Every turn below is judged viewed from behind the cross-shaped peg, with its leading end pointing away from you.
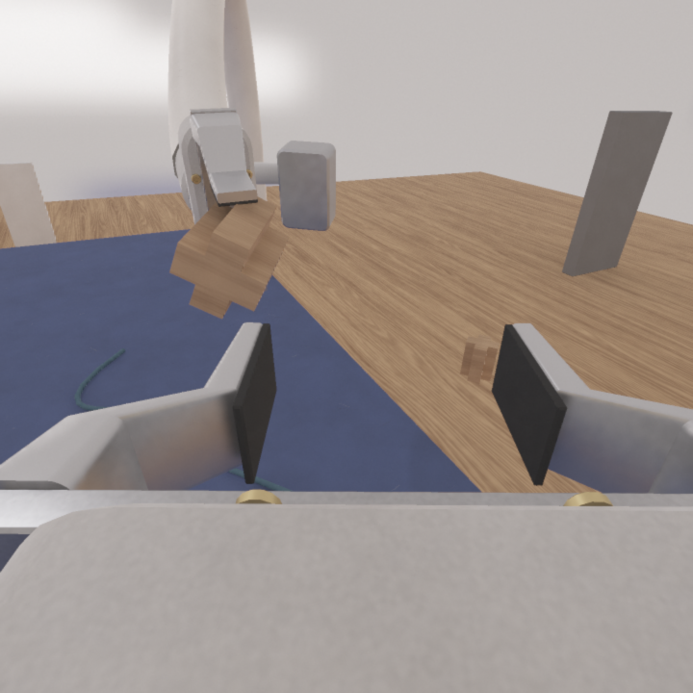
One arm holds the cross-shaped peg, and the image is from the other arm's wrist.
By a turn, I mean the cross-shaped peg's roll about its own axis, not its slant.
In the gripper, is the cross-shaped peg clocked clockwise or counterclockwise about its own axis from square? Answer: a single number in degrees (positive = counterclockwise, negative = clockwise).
+26
